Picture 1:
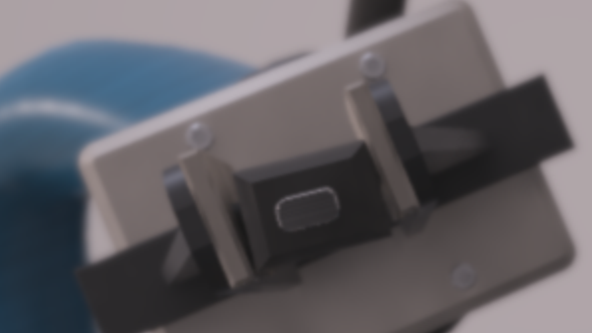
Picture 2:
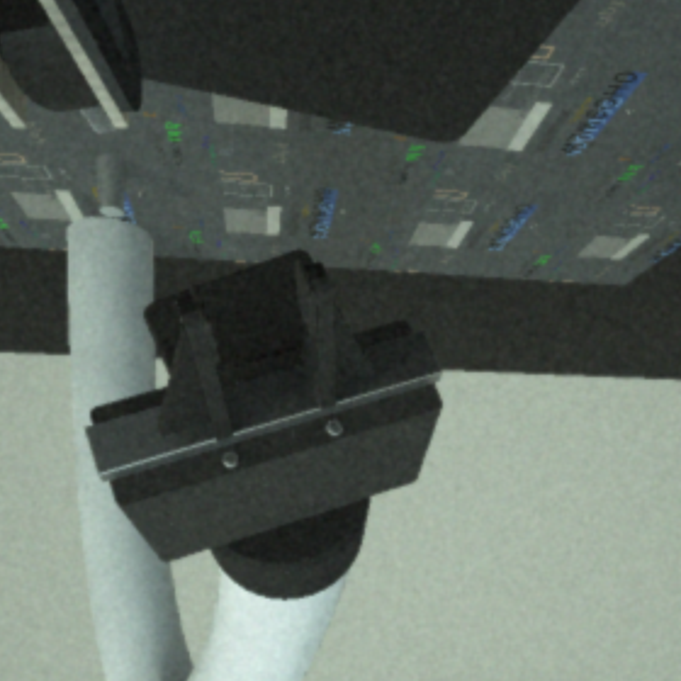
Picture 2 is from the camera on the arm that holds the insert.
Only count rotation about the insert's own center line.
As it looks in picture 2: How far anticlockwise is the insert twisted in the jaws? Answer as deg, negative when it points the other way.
9
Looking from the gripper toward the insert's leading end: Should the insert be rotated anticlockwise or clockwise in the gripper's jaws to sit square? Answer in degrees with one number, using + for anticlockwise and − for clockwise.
-9
